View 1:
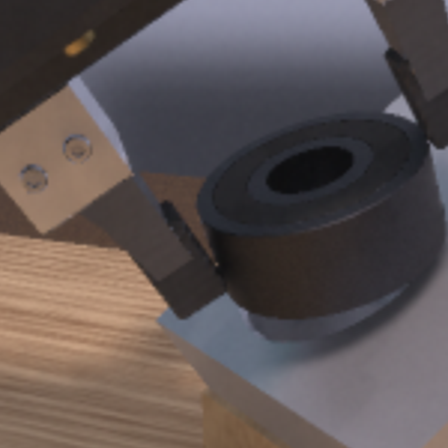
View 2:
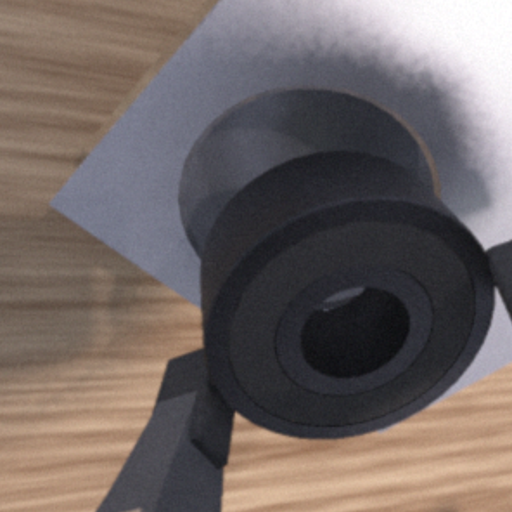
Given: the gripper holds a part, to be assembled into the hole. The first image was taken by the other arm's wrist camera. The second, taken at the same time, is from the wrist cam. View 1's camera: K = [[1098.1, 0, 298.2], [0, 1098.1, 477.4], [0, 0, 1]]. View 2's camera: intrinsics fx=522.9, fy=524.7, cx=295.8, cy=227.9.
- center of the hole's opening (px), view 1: (339, 259)
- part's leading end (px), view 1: (333, 250)
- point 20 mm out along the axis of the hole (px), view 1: (288, 176)
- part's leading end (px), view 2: (327, 271)
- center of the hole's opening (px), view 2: (308, 212)
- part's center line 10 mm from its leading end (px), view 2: (343, 307)
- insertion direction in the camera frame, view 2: [0.03, -0.56, 0.83]
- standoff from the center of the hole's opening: 6.7 mm
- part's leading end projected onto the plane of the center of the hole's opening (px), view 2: (326, 247)
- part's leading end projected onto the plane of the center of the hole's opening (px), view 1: (349, 277)

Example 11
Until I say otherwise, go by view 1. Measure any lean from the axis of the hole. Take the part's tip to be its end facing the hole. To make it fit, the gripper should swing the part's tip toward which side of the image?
Right

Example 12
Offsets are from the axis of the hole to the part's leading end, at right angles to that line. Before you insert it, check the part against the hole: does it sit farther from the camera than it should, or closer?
Closer

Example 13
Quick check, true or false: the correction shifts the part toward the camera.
False

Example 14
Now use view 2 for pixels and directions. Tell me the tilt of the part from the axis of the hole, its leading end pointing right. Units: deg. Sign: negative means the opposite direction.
-12

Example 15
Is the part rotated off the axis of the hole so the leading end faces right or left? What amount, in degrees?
12° left
